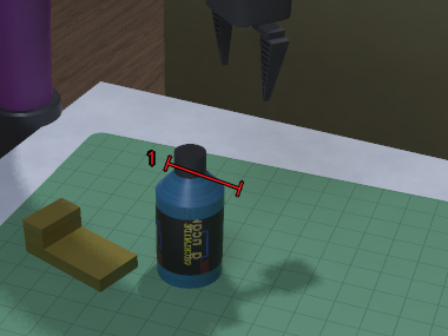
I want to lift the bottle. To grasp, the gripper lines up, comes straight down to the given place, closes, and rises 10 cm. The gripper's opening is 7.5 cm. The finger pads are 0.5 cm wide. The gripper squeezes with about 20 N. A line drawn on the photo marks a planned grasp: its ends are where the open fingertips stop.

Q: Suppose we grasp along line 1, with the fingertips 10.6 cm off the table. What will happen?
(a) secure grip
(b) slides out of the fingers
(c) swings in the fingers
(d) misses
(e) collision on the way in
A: a
